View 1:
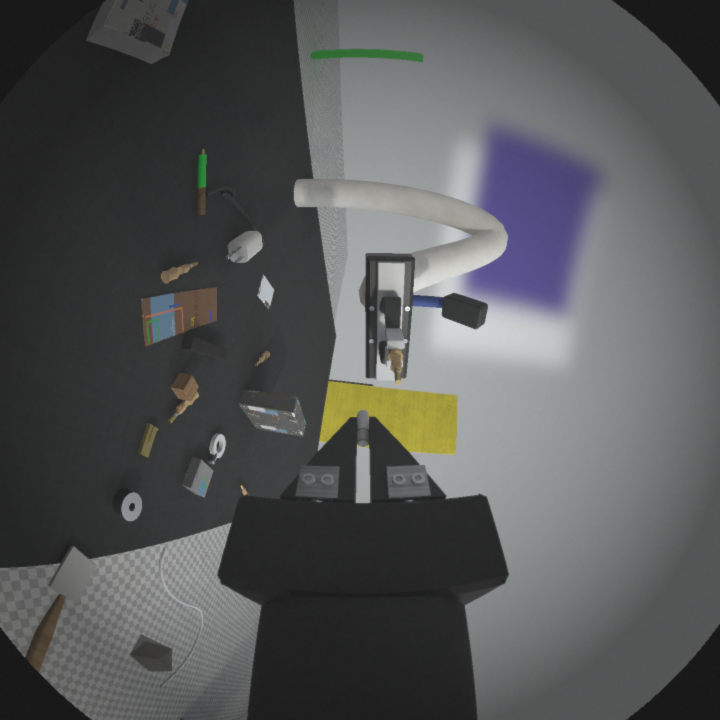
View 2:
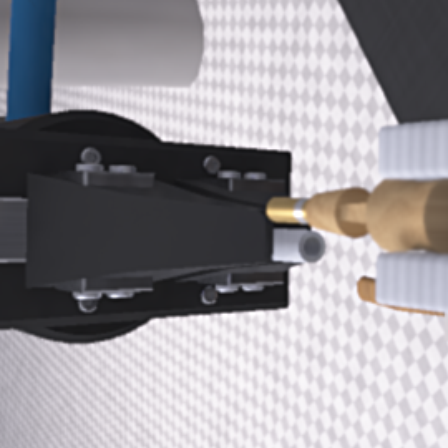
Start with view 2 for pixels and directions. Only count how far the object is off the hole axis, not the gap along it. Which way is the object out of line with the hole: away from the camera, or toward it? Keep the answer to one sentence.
It is out of line toward the camera.
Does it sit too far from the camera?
No.
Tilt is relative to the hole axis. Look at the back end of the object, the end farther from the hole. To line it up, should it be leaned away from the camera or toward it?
Away
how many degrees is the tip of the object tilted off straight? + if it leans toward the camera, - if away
-3°
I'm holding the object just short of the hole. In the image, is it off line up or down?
up
